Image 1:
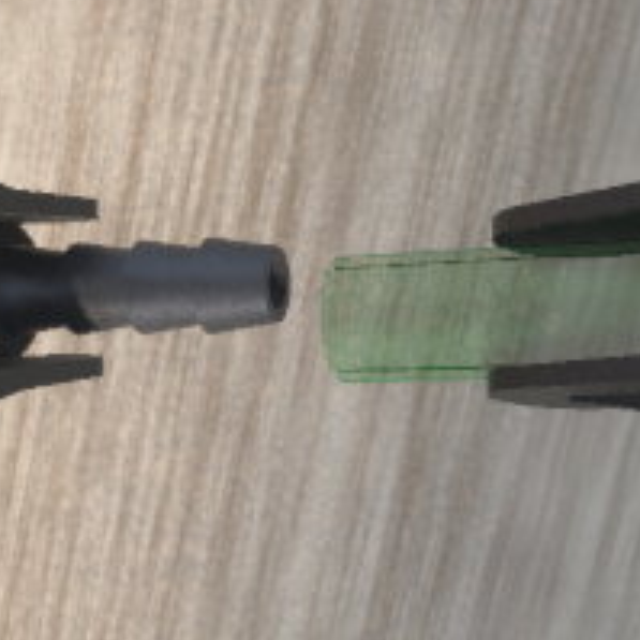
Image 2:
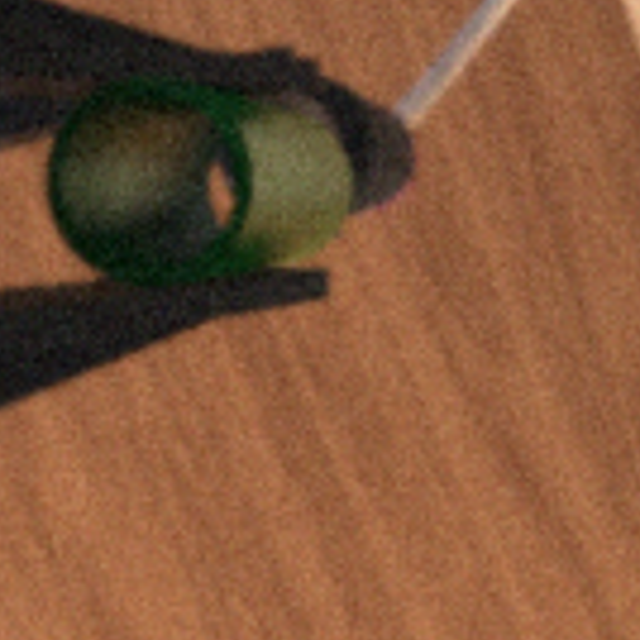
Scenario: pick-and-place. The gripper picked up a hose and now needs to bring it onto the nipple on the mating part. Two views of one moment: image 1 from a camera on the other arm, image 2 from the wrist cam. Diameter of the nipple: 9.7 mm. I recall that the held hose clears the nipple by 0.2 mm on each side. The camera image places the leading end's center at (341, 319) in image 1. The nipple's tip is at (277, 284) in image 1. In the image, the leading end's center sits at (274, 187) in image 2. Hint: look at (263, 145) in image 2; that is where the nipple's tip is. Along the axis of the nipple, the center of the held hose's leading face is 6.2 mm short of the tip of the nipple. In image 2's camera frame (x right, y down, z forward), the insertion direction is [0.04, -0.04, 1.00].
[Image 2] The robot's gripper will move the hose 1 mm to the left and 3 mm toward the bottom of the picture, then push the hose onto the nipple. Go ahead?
Not yet. That move goes the wrong way. Tilt the hose's back end 3.2° to the right, pivoting on its leading end. Shift the hose 1 mm to the left and 3 mm toward the top of the picture. Then push it straight on.
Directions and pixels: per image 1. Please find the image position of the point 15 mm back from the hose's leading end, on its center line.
(496, 313)
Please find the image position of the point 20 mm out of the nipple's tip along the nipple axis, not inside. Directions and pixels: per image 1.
(482, 279)
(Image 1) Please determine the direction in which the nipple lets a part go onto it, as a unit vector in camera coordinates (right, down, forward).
[-0.90, 0.02, 0.43]
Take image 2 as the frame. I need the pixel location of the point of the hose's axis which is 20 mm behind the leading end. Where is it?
(230, 185)
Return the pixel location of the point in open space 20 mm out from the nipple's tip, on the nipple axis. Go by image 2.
(235, 142)
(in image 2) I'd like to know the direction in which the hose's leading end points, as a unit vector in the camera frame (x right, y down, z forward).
[0.09, -0.02, 1.00]
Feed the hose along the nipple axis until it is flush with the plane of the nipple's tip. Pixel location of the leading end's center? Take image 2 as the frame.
(281, 186)
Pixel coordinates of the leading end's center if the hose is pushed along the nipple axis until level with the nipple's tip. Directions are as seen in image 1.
(280, 320)
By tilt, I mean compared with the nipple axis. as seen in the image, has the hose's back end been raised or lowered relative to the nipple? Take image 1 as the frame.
it's been raised.
